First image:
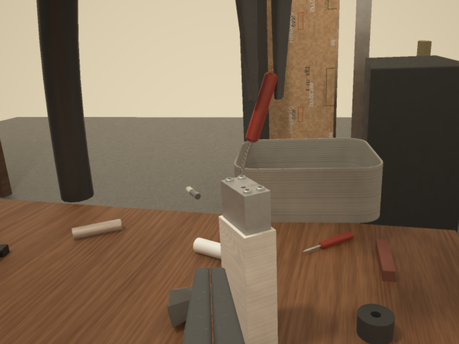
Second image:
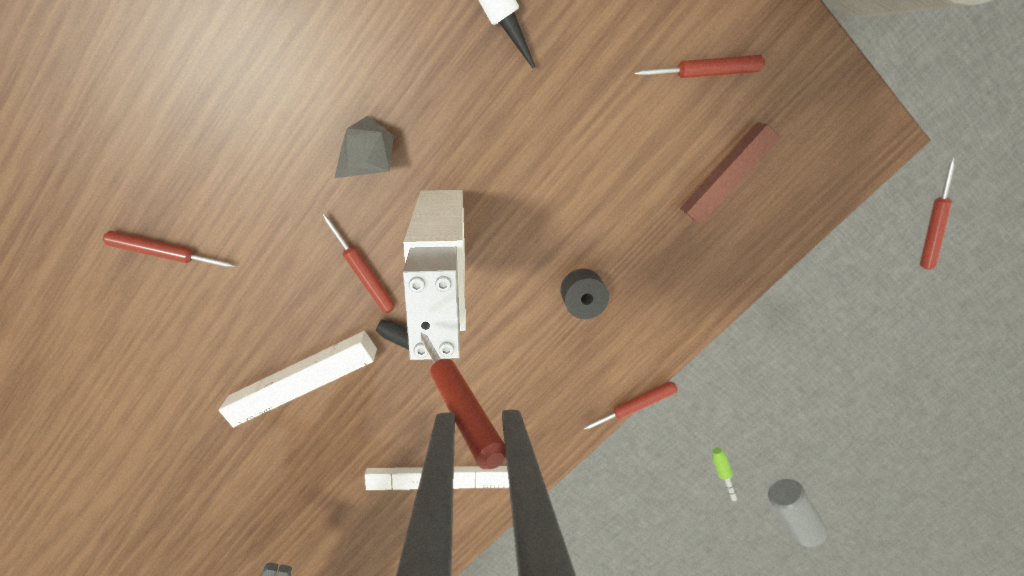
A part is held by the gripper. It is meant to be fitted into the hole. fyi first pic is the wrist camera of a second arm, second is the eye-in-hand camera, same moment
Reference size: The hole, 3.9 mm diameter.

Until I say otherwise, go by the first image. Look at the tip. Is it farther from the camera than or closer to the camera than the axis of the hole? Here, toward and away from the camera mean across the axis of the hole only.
Farther
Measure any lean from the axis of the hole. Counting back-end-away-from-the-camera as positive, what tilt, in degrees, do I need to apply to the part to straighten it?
-6 degrees
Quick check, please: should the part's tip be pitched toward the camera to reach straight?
No
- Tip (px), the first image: (240, 175)
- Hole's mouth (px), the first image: (243, 187)
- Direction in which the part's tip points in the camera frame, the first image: [-0.28, 0.94, 0.21]
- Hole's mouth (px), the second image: (425, 325)
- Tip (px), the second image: (421, 332)
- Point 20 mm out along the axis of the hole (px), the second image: (422, 348)
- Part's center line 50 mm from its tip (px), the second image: (461, 403)
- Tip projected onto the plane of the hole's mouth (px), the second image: (422, 322)
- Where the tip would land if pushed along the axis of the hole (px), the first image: (241, 186)
